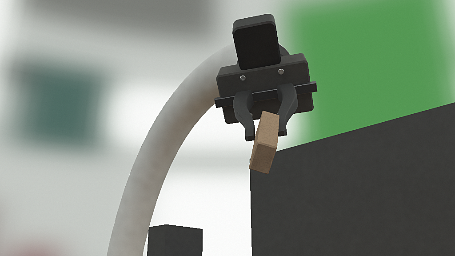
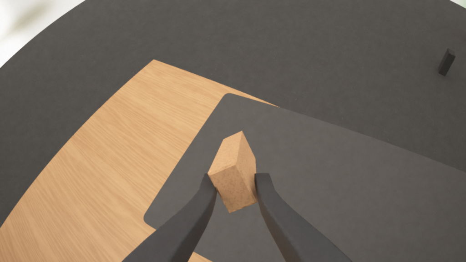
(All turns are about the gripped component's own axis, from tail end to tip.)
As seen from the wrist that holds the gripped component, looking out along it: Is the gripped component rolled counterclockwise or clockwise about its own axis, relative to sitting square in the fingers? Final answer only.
counterclockwise
